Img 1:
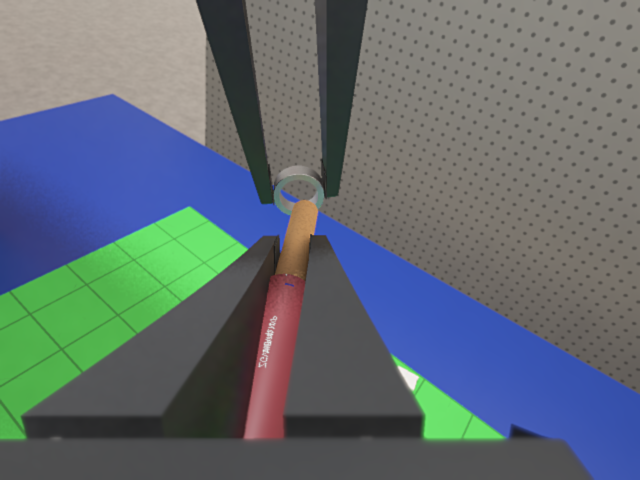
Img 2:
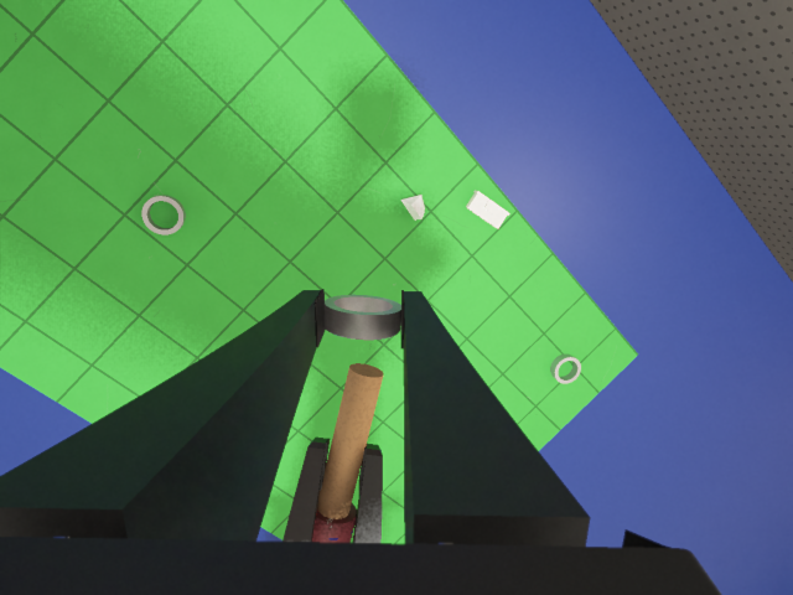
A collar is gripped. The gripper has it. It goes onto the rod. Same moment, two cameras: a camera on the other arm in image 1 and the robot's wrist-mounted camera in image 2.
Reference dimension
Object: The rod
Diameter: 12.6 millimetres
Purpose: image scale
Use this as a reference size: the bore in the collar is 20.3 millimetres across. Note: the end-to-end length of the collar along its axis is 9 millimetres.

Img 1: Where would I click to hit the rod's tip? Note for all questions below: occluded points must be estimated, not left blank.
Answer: (305, 211)
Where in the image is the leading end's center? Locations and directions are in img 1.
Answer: (298, 196)
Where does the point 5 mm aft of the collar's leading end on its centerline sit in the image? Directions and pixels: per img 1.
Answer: (298, 191)
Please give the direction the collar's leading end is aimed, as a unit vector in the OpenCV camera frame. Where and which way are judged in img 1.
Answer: [0.06, 0.64, -0.77]
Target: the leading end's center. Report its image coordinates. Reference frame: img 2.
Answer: (361, 327)
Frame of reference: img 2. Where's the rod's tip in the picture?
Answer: (366, 370)
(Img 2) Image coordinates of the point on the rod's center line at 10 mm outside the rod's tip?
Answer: (373, 343)
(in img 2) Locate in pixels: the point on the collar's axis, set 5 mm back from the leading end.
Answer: (362, 314)
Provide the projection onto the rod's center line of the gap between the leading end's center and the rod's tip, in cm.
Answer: 1.47 cm
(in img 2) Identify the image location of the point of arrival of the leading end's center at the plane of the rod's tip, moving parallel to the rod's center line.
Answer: (352, 366)
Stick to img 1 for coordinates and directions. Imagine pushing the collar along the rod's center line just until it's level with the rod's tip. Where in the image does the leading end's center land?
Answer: (294, 211)
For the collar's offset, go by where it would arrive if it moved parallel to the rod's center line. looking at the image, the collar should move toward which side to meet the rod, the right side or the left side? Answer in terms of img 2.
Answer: the right side
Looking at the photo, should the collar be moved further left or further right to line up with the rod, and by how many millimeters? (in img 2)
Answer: Further right, 5.2 mm
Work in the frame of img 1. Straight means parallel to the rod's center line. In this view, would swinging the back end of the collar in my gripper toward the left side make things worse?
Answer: Yes
